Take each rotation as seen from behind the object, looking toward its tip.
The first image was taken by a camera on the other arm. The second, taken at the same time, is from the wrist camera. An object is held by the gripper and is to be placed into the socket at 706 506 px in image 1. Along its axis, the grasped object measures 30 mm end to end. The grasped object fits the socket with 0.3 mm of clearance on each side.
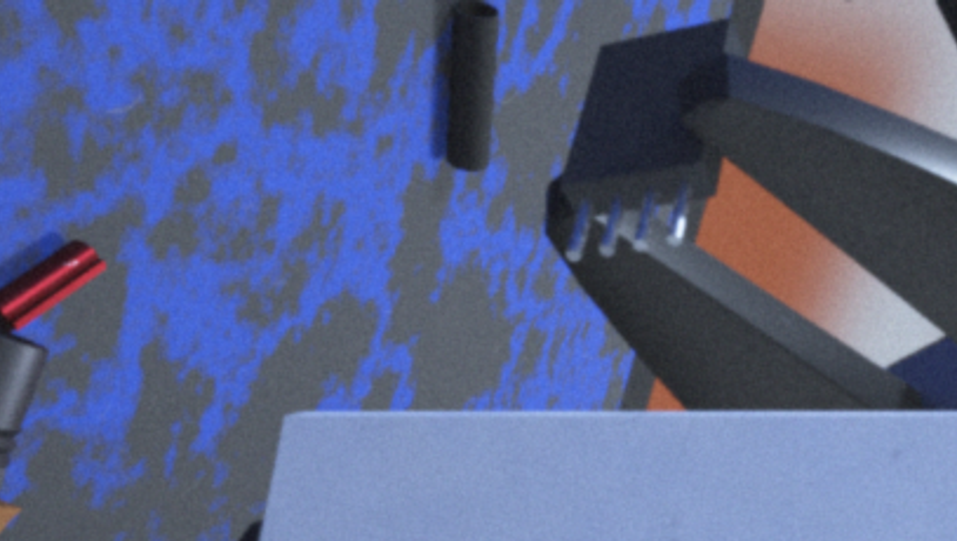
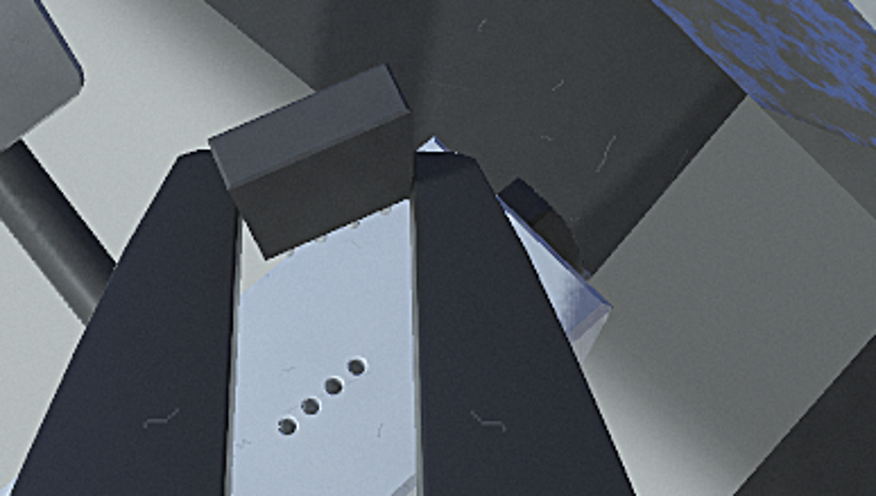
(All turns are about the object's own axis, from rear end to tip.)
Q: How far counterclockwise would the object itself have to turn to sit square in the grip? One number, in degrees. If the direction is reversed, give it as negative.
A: -24
